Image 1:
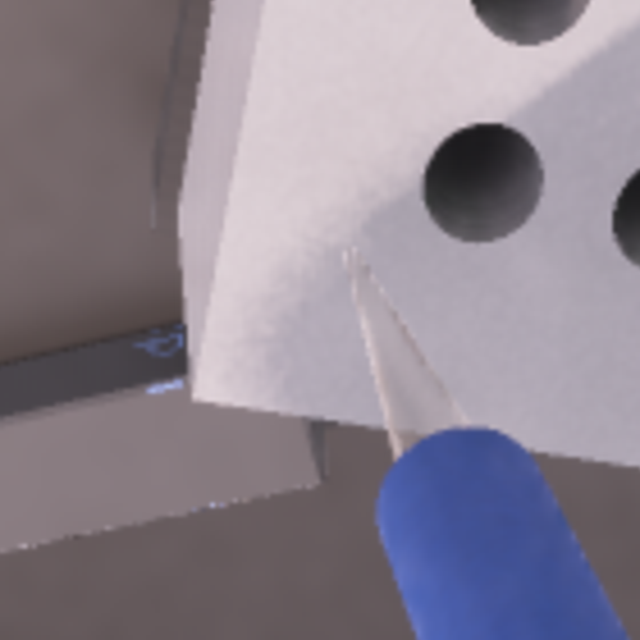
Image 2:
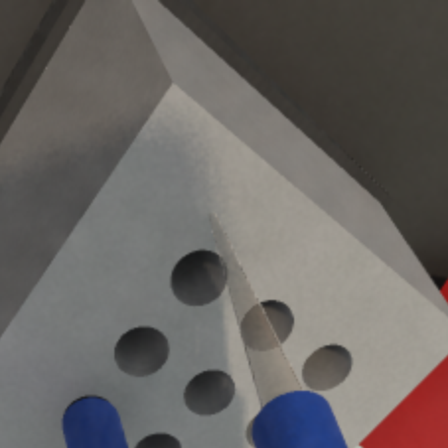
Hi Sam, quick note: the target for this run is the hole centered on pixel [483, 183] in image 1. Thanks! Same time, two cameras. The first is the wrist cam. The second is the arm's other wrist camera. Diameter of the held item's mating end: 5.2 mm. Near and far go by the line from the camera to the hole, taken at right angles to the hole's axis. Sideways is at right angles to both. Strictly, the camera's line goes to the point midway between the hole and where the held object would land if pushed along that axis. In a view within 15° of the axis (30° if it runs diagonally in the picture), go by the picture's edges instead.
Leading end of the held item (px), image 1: (350, 254)
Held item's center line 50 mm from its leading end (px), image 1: (499, 594)
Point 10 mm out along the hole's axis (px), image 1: (505, 232)
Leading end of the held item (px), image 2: (212, 215)
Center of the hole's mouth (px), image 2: (199, 278)
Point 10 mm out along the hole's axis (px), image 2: (216, 320)
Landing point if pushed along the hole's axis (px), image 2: (207, 206)
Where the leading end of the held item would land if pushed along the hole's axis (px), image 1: (347, 242)
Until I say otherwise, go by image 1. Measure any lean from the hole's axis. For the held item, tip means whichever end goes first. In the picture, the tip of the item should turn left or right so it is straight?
right
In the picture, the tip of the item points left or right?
left
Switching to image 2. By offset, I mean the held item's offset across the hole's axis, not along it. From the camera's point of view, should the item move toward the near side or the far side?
Toward the far side.
